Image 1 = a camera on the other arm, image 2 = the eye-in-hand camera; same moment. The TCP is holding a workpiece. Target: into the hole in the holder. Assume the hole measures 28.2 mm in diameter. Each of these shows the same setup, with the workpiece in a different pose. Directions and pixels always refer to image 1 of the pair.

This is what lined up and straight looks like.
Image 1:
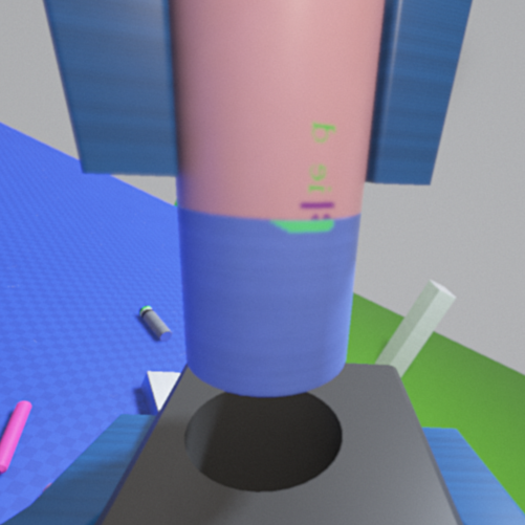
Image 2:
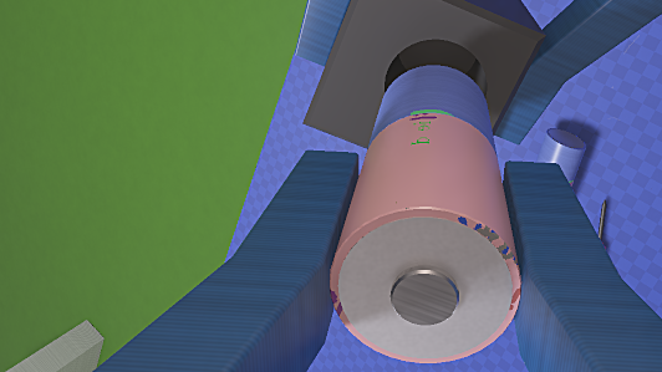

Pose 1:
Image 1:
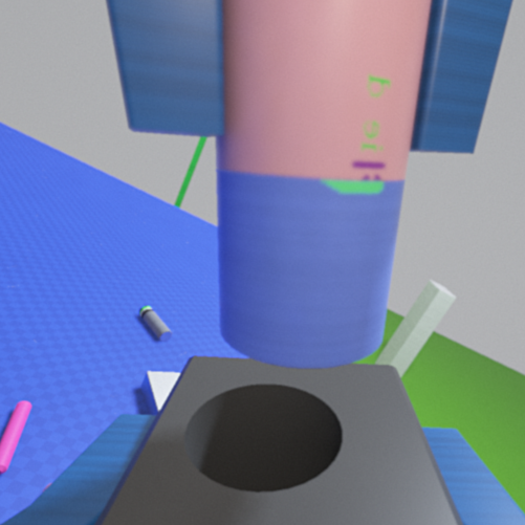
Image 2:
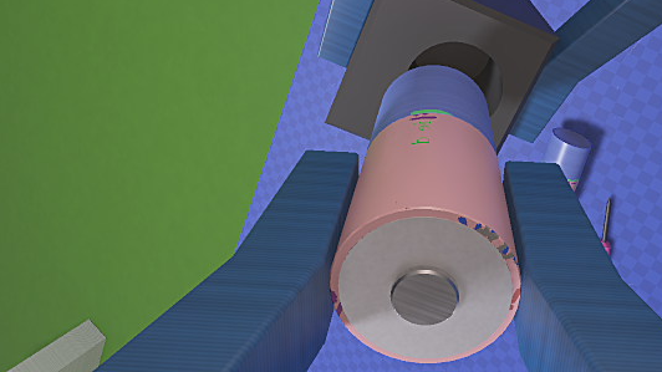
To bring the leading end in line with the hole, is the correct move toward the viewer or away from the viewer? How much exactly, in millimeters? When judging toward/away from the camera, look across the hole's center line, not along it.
0.2 mm away
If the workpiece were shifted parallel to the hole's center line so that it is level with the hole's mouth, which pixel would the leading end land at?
(295, 429)
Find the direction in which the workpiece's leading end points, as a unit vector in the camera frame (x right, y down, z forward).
[-0.06, 0.93, 0.35]

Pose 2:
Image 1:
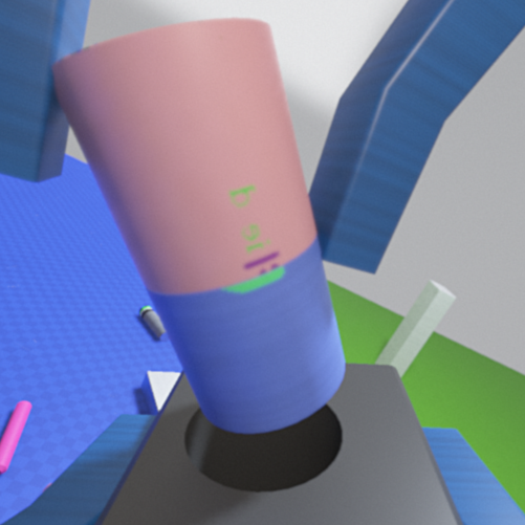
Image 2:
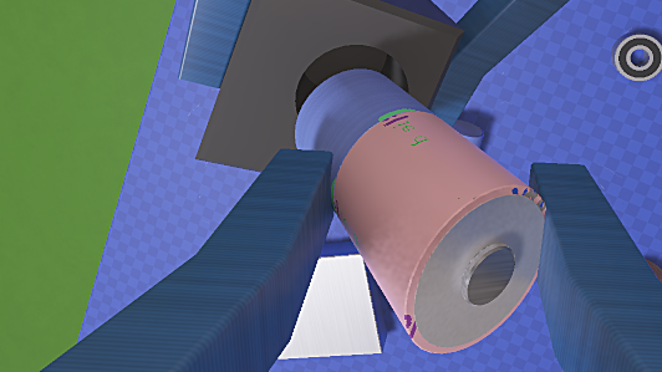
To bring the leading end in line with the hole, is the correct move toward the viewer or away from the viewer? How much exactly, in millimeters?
1.8 mm toward
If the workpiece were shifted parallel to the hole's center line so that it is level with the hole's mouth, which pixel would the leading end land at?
(271, 421)
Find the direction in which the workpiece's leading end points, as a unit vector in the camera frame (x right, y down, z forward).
[0.22, 0.87, 0.45]
